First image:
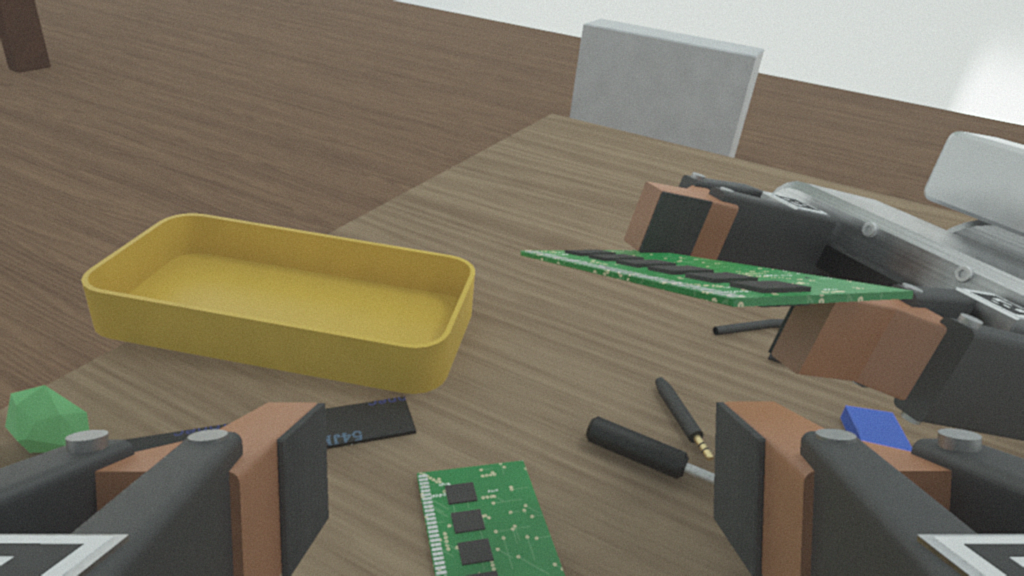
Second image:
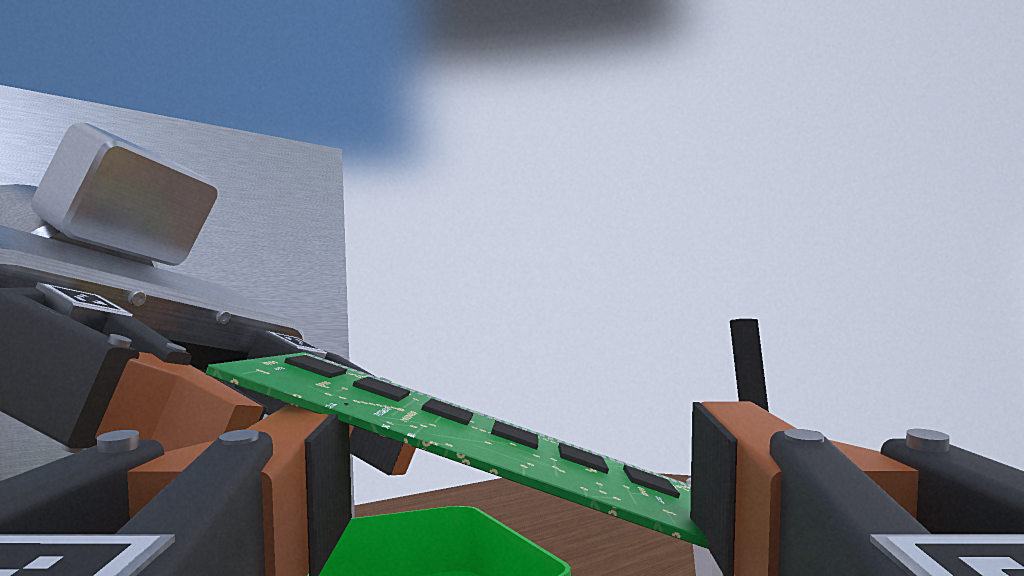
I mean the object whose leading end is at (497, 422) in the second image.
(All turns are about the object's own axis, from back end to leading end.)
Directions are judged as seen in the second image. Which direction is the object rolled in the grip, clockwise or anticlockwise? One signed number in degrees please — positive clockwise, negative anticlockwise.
19

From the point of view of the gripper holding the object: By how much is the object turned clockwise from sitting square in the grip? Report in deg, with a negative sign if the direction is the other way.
19
